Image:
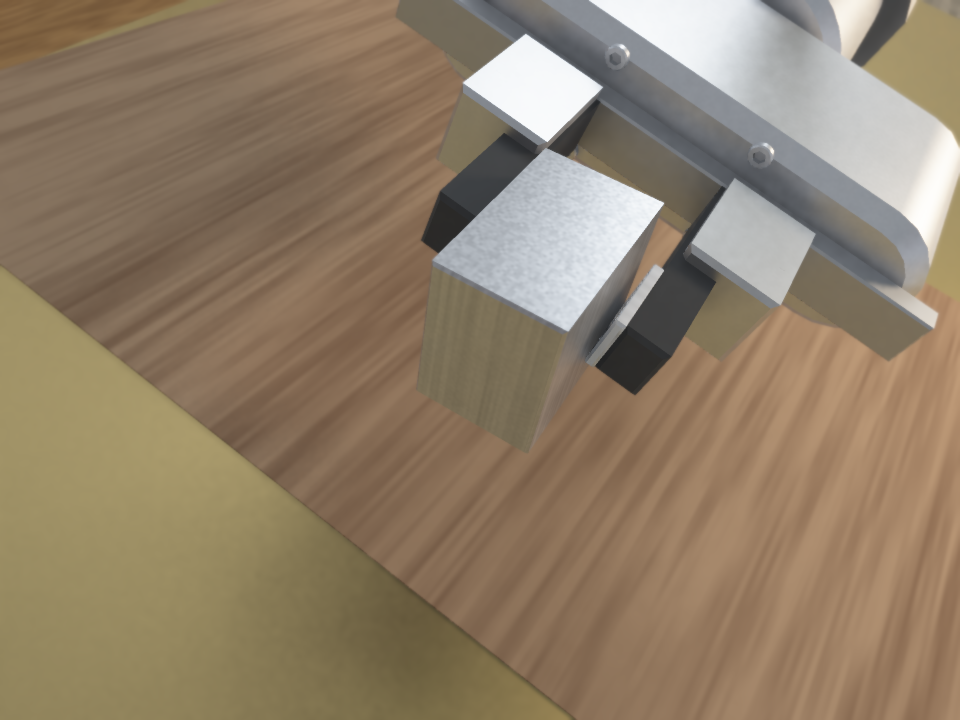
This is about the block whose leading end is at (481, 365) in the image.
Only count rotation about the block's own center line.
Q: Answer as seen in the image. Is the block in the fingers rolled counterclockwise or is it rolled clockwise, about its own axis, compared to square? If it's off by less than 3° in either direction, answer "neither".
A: counterclockwise
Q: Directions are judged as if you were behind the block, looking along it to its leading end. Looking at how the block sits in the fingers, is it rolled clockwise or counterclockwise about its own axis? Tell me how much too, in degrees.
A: clockwise, 12°
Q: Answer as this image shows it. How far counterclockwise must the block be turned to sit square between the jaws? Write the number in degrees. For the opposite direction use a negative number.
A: -12
